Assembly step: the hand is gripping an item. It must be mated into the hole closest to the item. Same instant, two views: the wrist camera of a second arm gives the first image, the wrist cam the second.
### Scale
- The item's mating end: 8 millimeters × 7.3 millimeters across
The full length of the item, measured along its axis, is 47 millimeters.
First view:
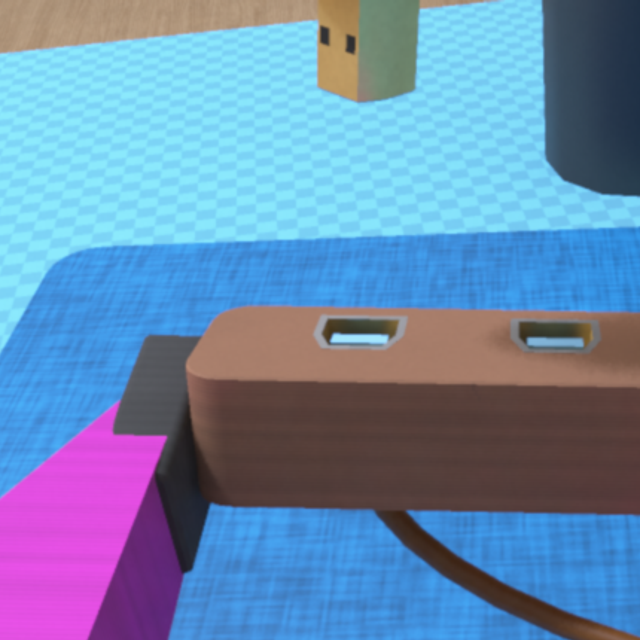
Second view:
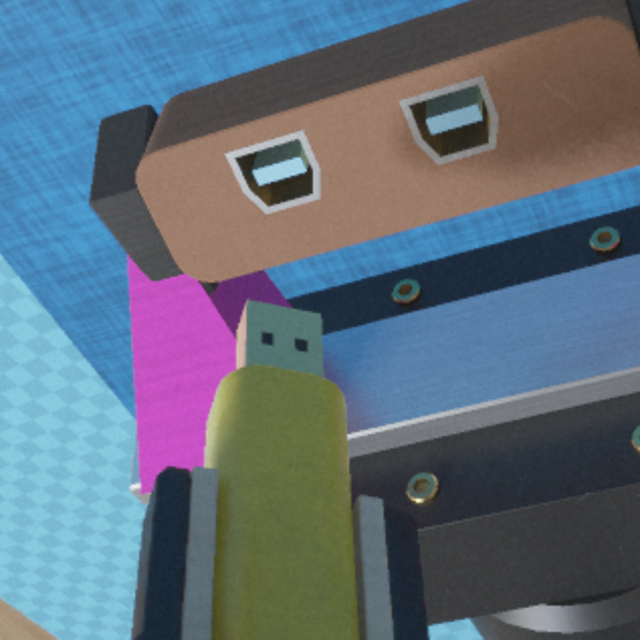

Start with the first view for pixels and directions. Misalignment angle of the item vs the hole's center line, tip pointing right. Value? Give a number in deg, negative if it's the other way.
-3

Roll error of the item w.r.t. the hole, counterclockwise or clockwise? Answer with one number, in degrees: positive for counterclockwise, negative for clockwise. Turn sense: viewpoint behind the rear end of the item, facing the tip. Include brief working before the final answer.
Across its tip, its midline runs from [334, 79] to [391, 99]
Matched to the hole, that would run from [323, 85] to [401, 92]
So it's rolled about 37° clockwise
Final answer: -37

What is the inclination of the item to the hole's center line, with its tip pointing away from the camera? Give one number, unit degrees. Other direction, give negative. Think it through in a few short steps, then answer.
If it were straight, the item would be seen about 79° from end-on
It's seen about 71° from end-on
Its rear end leans 79 - 71 = 8° toward the camera, so its tip points away from the camera
Final answer: 8

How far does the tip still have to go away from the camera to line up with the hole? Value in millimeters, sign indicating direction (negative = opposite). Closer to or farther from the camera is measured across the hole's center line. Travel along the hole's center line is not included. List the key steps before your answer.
The first view: tip at [362, 89], hole at [359, 332]
The second view: tip at [275, 331], hole at [278, 174]
Let g be the gap along the axis, d the offset away from the first view's camera, and s the offset to the right in the first view
s ≈ 1.4 mm
In the first view it looks 24.8 mm out along the axis: 0.92 g + 0.39 d = 24.8
In the second view it looks 16.2 mm out along the axis: 0.51 g - 0.64 d - 0.57 s = 16.2
Solving: g = 28.6 mm, d = -3.8 mm
Final answer: 3.8
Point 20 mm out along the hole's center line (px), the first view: [352, 162]
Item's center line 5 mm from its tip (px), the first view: [363, 40]
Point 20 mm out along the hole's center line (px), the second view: [257, 264]
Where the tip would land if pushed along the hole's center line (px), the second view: [302, 192]
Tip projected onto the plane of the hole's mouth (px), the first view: [372, 344]

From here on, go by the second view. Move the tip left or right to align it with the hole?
Left

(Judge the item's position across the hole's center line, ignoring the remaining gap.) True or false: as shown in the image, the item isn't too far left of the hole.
True

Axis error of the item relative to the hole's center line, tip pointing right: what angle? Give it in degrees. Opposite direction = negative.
-7
